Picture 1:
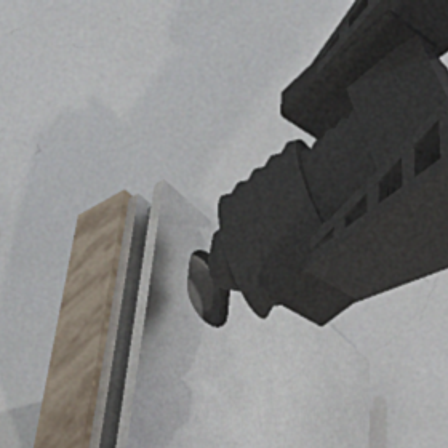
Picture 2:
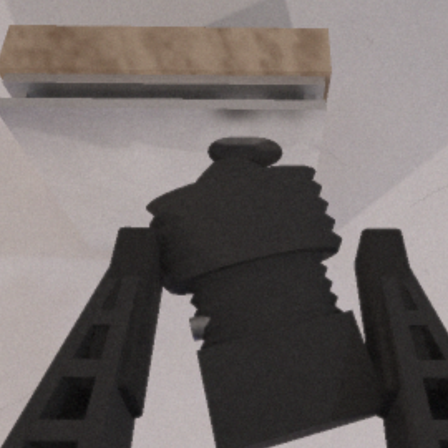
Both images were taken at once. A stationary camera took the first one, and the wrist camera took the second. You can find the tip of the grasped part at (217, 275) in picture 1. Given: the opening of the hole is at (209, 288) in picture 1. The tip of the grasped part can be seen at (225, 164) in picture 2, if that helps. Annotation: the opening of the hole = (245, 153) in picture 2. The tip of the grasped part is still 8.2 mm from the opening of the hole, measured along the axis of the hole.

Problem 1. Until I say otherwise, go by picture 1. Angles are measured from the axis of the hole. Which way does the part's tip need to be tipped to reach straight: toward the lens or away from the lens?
Away from the lens, by 10.5°.
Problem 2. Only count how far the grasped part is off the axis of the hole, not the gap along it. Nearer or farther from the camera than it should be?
nearer
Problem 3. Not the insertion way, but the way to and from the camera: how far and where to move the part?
7.6 mm farther from the camera
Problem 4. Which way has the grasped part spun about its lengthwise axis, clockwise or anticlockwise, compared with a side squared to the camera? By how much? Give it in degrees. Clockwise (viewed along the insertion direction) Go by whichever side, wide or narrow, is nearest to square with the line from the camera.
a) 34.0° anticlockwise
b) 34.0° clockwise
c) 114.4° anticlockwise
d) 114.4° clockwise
a
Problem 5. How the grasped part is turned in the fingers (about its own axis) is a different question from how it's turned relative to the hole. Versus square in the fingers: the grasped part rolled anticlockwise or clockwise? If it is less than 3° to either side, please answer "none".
none
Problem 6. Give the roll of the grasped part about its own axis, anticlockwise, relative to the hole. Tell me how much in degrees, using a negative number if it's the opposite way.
0.0
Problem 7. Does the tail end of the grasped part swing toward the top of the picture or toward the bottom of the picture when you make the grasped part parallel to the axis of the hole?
Down
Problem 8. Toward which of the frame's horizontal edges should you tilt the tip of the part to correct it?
Toward the top edge
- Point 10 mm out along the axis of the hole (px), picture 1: (242, 271)
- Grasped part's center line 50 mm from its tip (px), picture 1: (390, 137)
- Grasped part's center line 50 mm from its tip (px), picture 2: (279, 352)
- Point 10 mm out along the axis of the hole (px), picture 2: (244, 184)
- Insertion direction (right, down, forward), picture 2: [0.00, -0.88, 0.48]
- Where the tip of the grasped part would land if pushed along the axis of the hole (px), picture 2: (227, 139)
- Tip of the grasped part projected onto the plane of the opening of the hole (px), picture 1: (189, 288)
